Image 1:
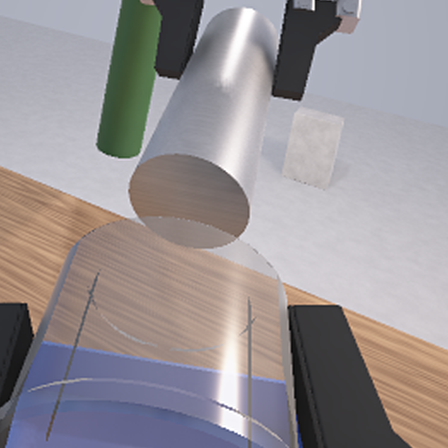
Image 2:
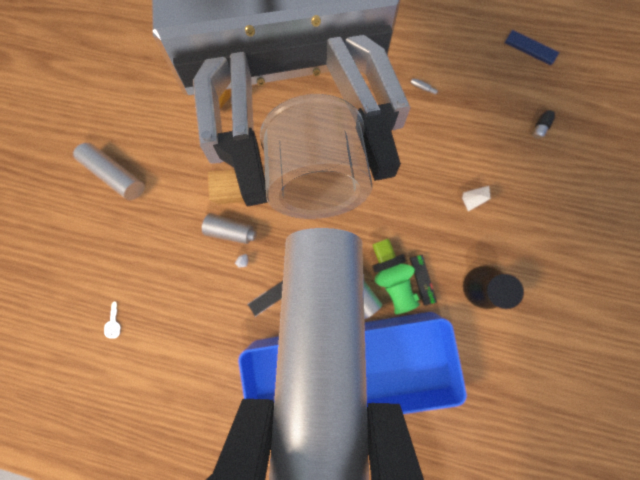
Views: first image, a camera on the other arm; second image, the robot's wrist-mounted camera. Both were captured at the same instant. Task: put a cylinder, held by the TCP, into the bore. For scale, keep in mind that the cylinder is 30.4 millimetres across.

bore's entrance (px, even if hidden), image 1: [171, 296]
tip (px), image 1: [187, 203]
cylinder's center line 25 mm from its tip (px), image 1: [207, 141]
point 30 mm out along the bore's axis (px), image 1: [187, 192]
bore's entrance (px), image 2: [319, 195]
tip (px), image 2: [323, 243]
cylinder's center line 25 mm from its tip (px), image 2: [322, 306]
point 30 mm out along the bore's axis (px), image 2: [327, 260]
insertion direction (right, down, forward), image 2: [-0.10, -0.93, 0.37]
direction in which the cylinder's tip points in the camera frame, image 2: [0.02, -0.93, 0.36]
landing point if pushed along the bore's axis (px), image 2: [318, 192]
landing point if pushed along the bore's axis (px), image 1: [175, 288]
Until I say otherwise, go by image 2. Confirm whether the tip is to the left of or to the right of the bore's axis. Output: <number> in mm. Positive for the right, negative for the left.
-0.6
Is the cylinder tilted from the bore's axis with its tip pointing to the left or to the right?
right
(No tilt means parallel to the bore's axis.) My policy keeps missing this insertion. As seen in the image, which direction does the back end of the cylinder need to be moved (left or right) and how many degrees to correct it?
Right, 7 degrees
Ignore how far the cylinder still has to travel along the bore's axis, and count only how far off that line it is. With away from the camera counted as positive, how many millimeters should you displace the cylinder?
2.8 mm
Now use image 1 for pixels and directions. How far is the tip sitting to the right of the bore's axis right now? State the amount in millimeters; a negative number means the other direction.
0.5
